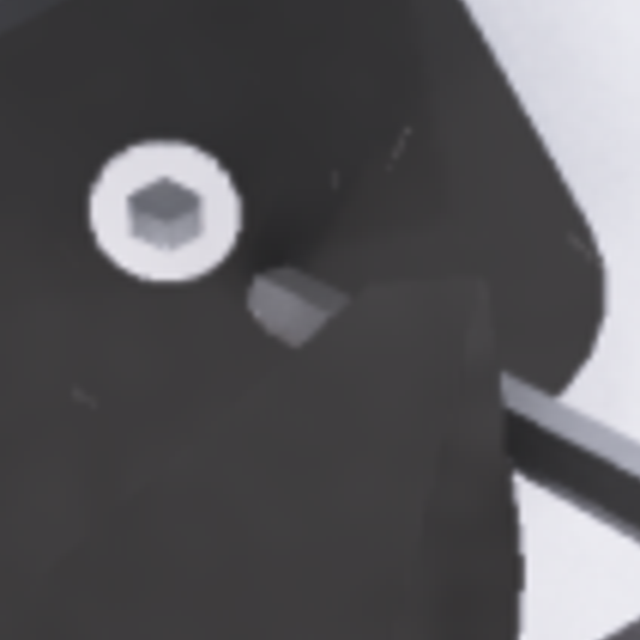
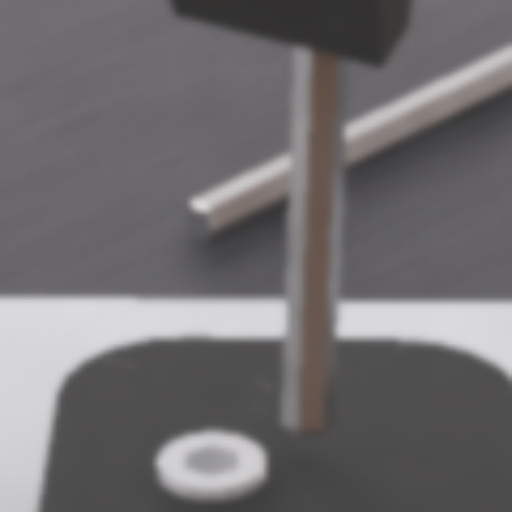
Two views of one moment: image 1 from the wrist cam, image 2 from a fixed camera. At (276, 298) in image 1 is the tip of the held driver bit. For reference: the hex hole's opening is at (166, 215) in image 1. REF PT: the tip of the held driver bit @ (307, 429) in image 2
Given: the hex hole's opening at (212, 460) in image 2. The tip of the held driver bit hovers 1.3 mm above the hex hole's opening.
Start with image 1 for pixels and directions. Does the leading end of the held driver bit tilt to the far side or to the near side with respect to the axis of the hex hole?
Far side

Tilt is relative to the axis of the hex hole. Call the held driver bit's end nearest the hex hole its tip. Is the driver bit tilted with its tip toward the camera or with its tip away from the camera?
It's tilted 8.0° with its tip away from the camera.

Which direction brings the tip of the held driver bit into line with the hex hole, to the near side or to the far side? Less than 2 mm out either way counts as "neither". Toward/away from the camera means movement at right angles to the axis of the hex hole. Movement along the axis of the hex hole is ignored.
Near side

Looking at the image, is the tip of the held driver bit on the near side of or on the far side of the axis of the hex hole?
Far side

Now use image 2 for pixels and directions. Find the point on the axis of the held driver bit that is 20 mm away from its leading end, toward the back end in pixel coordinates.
(316, 189)

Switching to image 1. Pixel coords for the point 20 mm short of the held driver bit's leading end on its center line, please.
(409, 369)

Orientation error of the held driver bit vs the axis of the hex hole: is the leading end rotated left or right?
Left

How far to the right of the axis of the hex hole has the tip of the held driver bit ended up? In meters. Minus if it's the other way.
0.0061

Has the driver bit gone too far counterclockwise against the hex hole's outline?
No

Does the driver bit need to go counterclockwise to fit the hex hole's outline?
Yes

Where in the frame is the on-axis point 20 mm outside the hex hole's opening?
(175, 342)

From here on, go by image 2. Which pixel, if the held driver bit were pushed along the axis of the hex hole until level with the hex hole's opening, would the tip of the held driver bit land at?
(307, 443)

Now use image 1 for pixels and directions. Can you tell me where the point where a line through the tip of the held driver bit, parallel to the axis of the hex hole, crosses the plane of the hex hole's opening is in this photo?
(275, 290)

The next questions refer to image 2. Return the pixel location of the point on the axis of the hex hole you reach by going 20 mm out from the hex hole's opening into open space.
(209, 246)

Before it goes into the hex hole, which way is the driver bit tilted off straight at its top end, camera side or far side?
Far side
